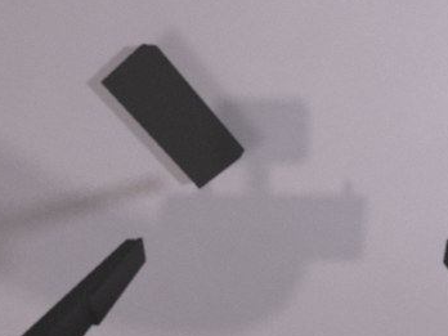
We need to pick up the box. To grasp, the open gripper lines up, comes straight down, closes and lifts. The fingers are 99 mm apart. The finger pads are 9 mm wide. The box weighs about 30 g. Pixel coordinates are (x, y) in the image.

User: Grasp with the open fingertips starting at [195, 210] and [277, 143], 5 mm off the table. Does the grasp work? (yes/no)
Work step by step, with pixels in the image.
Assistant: Way in: clear.
Between the pads: nothing. They close 9 mm to the side of it.
Answer: no
